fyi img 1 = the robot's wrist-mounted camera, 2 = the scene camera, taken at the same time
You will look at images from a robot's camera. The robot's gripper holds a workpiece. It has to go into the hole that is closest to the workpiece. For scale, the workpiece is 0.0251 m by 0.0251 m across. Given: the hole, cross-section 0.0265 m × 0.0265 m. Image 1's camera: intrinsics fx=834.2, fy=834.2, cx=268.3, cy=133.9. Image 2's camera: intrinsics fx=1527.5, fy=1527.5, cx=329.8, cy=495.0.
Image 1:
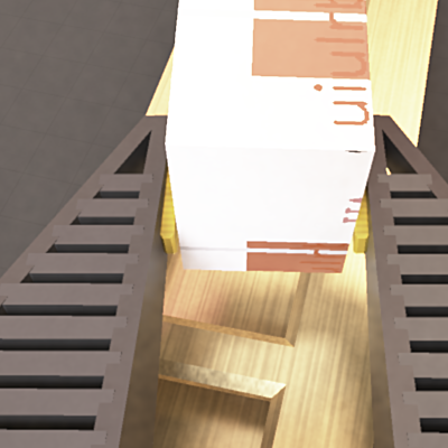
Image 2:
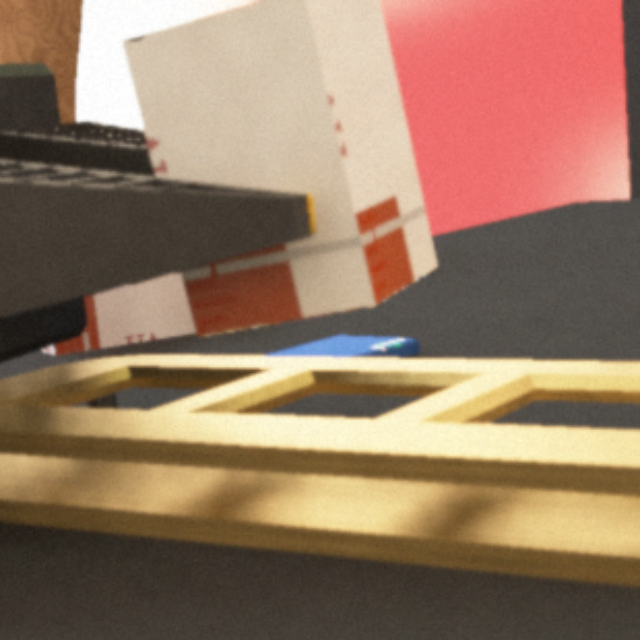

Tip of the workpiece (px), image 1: (264, 201)
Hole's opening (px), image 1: (227, 252)
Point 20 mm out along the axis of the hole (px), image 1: (220, 186)
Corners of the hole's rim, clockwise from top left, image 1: (177, 181), (314, 205), (284, 334), (133, 304)
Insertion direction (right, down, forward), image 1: [0.02, 0.64, 0.77]
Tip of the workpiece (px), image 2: (321, 301)
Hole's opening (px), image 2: (338, 392)
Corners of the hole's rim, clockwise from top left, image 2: (205, 409), (313, 371), (468, 375), (368, 416)
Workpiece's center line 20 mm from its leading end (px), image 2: (285, 151)
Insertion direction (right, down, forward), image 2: [0.09, 0.96, 0.25]
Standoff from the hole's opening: 13.7 mm
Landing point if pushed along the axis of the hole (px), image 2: (330, 402)
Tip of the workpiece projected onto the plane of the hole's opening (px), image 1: (266, 245)

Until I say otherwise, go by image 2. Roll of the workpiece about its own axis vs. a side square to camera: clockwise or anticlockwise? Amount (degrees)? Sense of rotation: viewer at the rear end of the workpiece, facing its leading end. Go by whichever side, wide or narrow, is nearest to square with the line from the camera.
24° clockwise

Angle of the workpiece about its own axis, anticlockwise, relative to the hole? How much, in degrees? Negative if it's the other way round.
12

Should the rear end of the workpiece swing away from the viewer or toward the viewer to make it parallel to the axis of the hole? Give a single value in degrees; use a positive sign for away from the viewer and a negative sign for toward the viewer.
0

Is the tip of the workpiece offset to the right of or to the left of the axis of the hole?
Left

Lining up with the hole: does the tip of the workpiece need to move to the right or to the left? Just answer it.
Right

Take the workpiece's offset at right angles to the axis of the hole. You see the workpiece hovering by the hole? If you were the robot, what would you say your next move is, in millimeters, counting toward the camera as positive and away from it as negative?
-6.9 mm

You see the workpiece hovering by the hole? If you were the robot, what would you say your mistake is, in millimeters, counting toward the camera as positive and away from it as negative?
+6.9 mm

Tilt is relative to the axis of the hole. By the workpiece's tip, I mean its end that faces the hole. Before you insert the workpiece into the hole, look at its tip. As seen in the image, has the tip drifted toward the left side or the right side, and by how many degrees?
The right side, 8 degrees

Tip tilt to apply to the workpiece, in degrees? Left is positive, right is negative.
+8°
